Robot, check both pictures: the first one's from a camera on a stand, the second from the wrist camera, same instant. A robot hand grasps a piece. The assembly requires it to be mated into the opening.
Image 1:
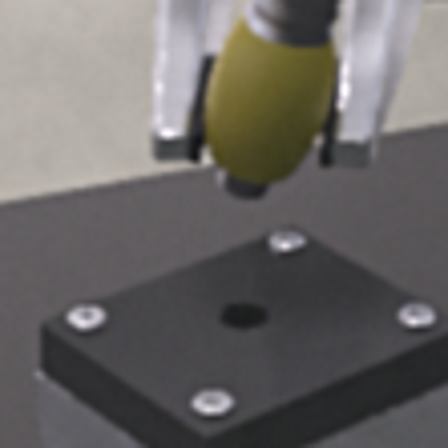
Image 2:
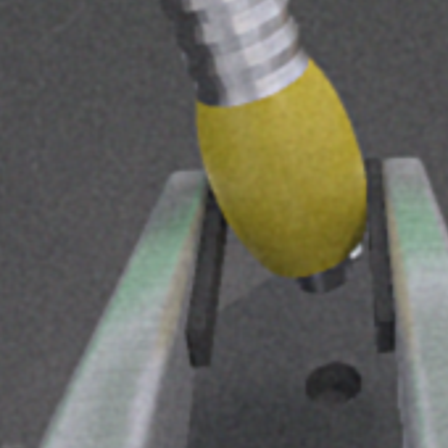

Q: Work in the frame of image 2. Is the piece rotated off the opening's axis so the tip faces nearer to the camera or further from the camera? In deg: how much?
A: 6 degrees nearer
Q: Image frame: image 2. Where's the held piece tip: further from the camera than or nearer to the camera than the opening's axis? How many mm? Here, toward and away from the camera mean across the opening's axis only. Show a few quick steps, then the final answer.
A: Image 2: tip at (326, 275), opening at (333, 383)
Image 1: tip at (243, 186), opening at (243, 315)
Let g be the gap along the axis, d the offset away from image 2's camera, and s the offset to the right in image 2
s ≈ 0.1 mm
In image 2 it looks 14.1 mm out along the axis: 0.68 g + 0.74 d = 14.1
In image 1 it looks 20.7 mm out along the axis: 0.87 g - 0.49 d + 0.02 s = 20.7
Solving: g = 22.7 mm, d = -1.9 mm
=> 1.9 mm nearer
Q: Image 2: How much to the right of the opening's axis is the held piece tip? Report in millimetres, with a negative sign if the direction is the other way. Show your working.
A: Tip at (326, 275), opening at (333, 383)
Gap along the axis ≈ 22.7 mm
Pushed straight in, it lands at (334, 393)
Its miss has a component of 0.7 px to the right
Scale that way ≈ 6.77 px/mm
Offset = 0.7 / 6.77 = 0.1 mm
=> 0.1
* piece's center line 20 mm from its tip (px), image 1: (272, 83)
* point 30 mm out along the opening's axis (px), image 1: (243, 150)
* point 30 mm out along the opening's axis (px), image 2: (322, 224)
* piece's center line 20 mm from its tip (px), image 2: (281, 152)
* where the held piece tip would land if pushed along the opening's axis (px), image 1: (243, 310)
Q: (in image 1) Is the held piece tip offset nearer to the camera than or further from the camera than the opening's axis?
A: further
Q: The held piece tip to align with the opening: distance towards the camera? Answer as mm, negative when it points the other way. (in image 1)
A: 1.8
